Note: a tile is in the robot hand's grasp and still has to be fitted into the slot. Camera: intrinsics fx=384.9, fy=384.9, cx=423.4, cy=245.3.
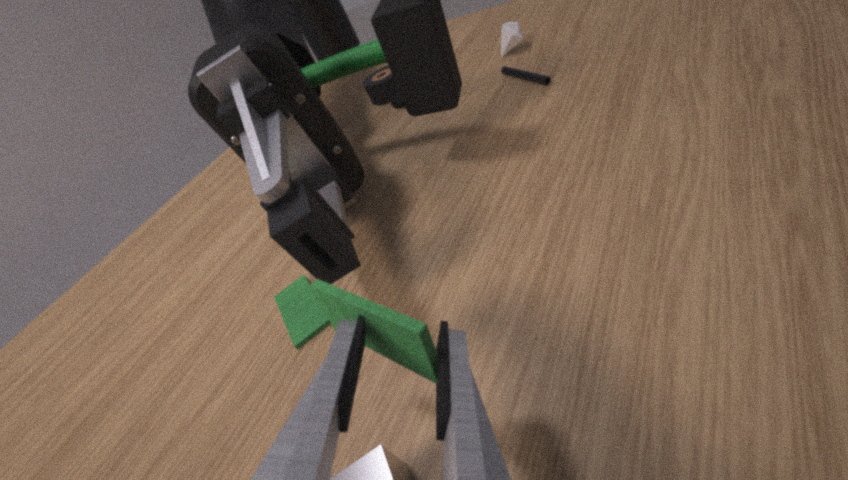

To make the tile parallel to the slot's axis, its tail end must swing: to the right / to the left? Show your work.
Tip at [326, 305]
30 mm back along its center line: [392, 336]
If it were straight, that would be at [345, 386]
The difference has a component of 57.0 px to the right
At about 3.82 px/mm, that's 57.0 / 3.82 = 14.9 mm
Its tail end leans asin(14.9 / 30) = 30° that way, so its tip points to the left
So: left
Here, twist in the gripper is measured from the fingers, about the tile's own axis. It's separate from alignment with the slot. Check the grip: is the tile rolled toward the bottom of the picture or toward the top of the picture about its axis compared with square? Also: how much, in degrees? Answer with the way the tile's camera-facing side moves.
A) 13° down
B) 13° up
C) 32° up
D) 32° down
D
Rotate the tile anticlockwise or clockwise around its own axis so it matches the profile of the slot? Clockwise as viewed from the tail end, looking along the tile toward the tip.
anticlockwise
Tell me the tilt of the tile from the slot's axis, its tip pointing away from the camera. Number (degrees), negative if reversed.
17
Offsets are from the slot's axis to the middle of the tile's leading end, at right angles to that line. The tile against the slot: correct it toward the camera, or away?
toward the camera
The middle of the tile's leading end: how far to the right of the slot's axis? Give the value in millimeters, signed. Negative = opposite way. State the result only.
-1.9
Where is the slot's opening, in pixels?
[319, 252]
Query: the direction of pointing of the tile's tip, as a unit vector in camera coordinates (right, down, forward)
[-0.76, -0.18, 0.63]
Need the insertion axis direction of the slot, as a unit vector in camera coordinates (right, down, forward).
[-0.35, -0.60, 0.72]
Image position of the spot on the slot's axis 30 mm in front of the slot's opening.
[334, 312]
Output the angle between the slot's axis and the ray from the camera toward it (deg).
39°
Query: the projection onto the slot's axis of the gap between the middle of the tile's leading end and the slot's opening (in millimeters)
25.4 mm
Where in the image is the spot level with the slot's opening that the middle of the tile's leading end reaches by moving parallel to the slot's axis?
[314, 256]
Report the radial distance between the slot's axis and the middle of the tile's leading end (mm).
2.1 mm
